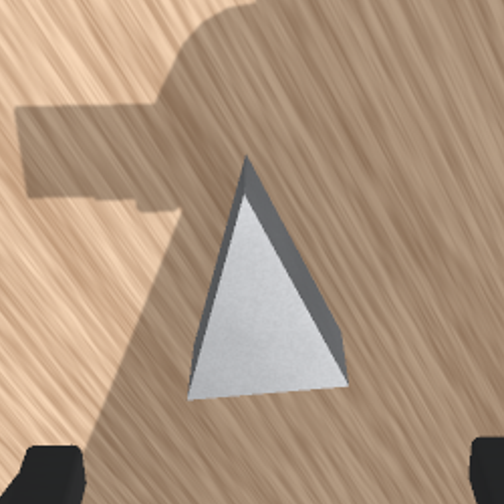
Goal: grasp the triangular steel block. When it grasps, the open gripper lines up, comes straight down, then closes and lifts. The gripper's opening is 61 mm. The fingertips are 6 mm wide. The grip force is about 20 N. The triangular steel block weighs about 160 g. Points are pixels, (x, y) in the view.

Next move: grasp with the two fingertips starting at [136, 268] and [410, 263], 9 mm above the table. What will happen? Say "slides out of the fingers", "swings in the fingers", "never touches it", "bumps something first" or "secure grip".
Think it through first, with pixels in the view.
Way in: clear.
The fingers overlap it by 16 mm from their tips.
Width at the pads: 19 mm
Once gripped, the pads press on it about 20° from head-on.
Weight: about 160 g
Center of mass: [260, 305], 8 mm horizontally from the middle of where it's gripped
The pads can hold that.
Answer: secure grip
